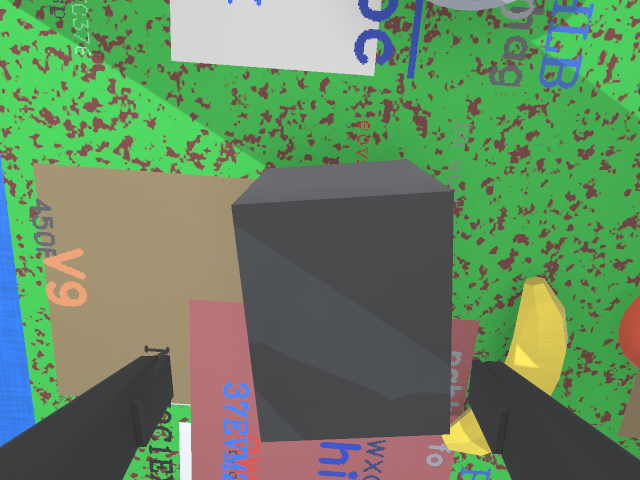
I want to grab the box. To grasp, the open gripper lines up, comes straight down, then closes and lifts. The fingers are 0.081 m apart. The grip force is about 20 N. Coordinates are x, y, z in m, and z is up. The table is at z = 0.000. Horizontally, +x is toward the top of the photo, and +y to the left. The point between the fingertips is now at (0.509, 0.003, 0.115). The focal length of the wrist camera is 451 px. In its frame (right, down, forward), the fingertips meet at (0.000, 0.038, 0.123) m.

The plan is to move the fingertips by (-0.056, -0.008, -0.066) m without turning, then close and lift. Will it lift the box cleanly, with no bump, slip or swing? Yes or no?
No
